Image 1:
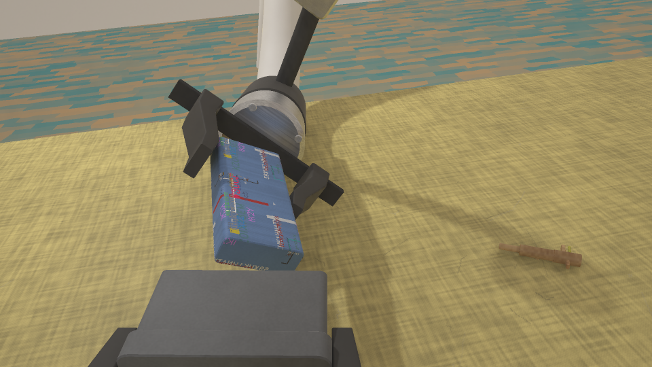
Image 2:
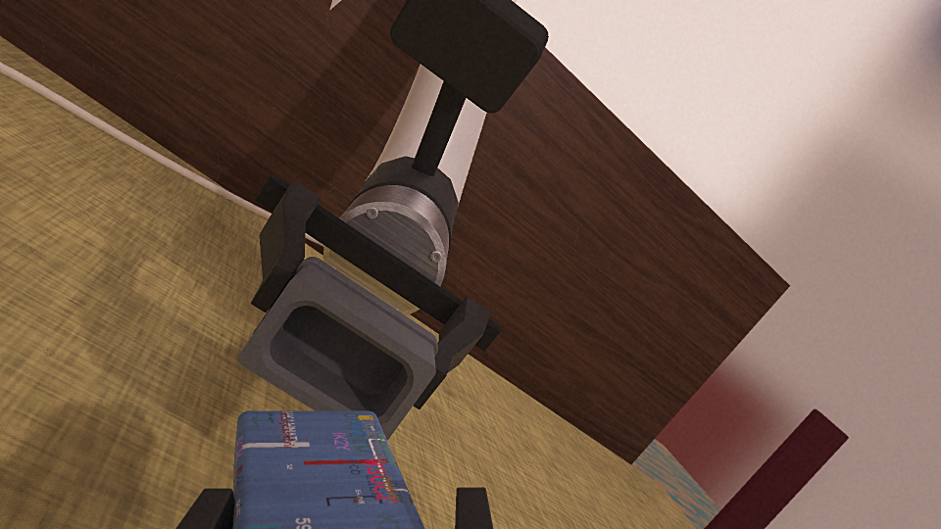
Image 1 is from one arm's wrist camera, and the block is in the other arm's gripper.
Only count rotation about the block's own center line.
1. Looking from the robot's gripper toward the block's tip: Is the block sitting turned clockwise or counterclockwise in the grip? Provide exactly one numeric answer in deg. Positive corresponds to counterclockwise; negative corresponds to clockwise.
-10

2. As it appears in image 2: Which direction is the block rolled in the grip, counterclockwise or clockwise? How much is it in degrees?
clockwise, 10 degrees
